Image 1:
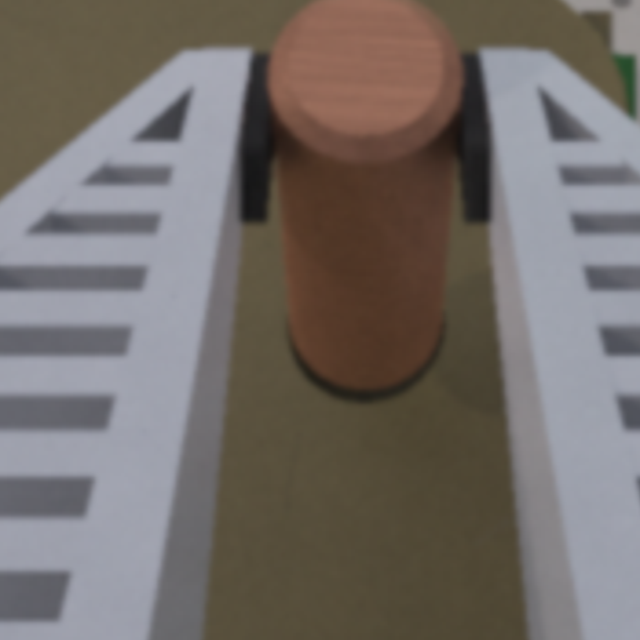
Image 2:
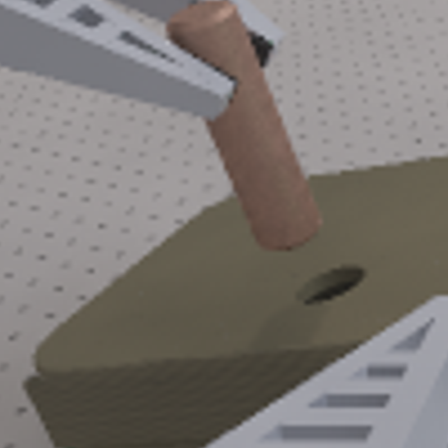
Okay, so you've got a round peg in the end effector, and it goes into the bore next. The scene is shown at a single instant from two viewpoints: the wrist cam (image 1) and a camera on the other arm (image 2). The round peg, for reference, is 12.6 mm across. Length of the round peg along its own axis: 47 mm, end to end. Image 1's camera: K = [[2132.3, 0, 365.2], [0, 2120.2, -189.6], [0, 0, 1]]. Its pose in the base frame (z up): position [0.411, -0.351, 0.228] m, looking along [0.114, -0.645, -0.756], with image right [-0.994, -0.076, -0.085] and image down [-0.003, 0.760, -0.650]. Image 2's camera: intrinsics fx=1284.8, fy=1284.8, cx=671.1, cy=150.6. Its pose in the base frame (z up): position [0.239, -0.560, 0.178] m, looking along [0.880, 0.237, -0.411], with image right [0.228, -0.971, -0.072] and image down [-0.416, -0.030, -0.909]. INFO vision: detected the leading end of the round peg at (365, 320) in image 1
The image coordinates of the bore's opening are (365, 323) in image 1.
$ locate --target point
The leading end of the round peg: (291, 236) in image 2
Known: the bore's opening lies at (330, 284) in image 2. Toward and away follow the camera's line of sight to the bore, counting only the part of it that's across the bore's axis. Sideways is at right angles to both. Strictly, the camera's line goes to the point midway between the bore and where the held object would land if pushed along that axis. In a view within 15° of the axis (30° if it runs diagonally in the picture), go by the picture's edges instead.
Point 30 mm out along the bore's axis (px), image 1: (326, 209)
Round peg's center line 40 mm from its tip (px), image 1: (365, 112)
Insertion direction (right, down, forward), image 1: [0.10, 0.50, 0.86]
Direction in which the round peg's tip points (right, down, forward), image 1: [0.00, 0.55, 0.83]
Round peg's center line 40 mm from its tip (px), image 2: (213, 47)
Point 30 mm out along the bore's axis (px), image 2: (274, 145)
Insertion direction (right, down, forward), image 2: [0.25, 0.90, 0.36]
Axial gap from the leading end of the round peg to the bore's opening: 11.7 mm
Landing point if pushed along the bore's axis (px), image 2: (313, 289)
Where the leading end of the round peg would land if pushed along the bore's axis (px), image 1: (379, 358)
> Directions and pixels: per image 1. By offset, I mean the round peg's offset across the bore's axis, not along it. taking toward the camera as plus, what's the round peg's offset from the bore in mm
+3.4 mm
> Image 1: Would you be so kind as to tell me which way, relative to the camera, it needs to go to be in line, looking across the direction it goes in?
Away from the camera
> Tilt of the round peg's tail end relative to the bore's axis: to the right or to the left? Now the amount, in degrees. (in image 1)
Right, 6.5 degrees
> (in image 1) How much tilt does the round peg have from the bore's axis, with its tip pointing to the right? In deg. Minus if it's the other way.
-6.5
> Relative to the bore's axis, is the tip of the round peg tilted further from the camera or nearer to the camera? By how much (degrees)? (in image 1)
Nearer, 1.4 degrees
